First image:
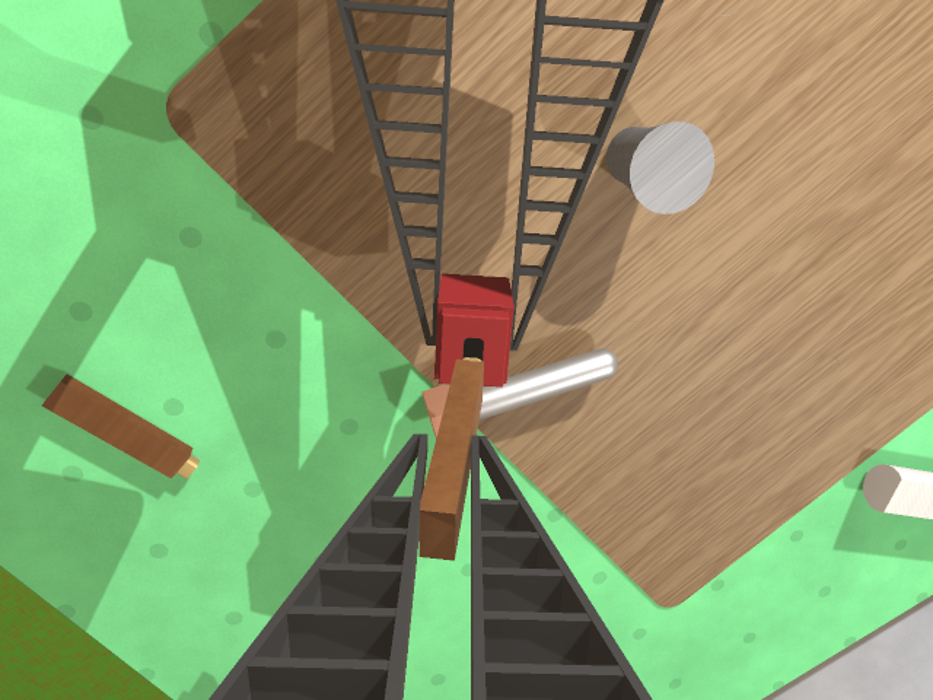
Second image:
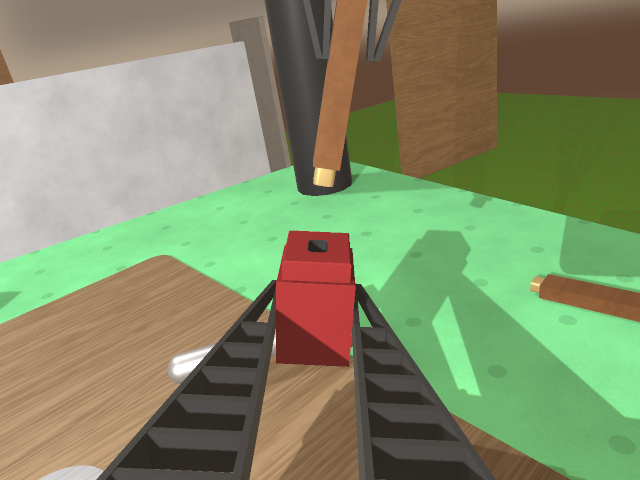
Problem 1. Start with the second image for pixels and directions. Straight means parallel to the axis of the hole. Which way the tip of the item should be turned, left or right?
It should be turned to the right.
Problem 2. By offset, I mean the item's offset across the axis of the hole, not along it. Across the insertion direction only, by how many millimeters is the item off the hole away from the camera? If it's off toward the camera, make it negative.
-3.7 mm
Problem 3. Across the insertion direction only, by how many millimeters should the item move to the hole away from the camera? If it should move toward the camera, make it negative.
+3.7 mm
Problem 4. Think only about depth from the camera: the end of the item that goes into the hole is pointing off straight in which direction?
Toward the camera
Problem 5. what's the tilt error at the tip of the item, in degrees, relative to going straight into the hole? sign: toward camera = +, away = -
+8°
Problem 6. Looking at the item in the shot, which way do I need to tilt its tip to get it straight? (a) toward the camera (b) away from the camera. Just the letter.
b
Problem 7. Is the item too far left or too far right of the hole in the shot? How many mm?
Right, 0.7 mm
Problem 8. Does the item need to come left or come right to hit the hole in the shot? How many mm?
Left, 0.7 mm
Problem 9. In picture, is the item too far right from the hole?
Yes
